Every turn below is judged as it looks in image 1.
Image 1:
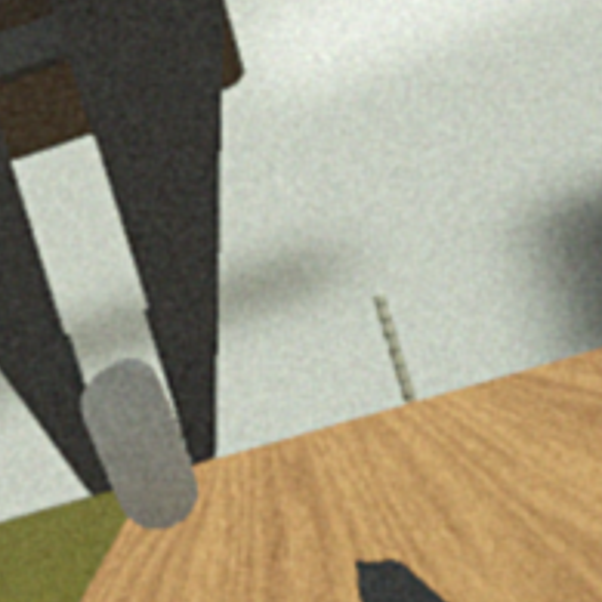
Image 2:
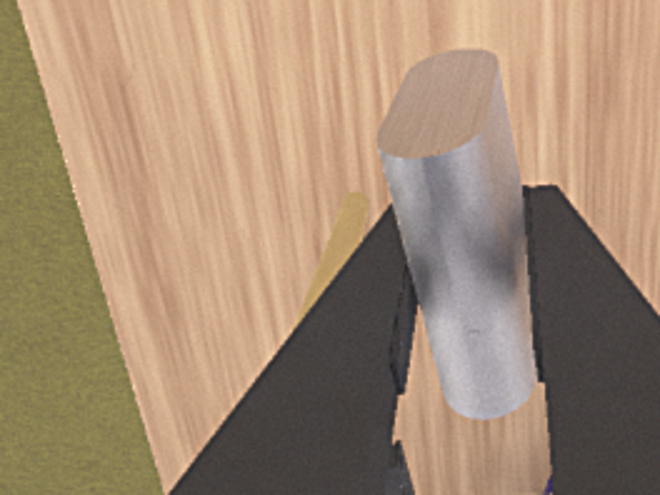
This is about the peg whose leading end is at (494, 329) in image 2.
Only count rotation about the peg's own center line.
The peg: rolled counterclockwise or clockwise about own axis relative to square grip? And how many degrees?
Counterclockwise, 5°
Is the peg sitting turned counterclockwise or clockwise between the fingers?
Counterclockwise
